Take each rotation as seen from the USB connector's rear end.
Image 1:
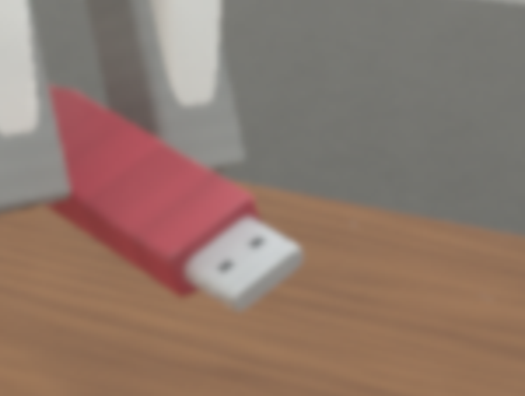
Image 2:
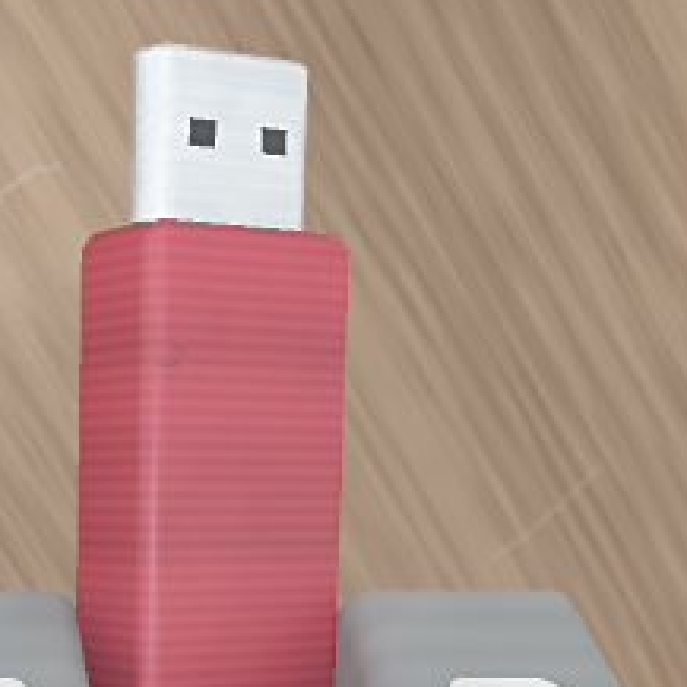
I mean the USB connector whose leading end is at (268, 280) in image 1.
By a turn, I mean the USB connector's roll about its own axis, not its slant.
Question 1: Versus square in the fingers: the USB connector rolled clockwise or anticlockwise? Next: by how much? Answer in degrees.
clockwise, 27°
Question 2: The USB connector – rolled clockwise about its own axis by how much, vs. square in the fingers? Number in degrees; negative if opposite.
27
